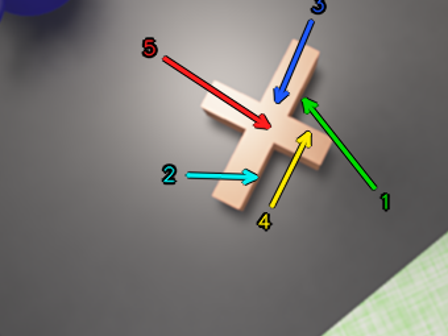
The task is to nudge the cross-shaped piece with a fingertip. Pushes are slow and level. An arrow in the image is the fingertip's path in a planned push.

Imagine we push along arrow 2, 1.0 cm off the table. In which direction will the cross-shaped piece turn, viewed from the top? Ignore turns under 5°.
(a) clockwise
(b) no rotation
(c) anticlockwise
c
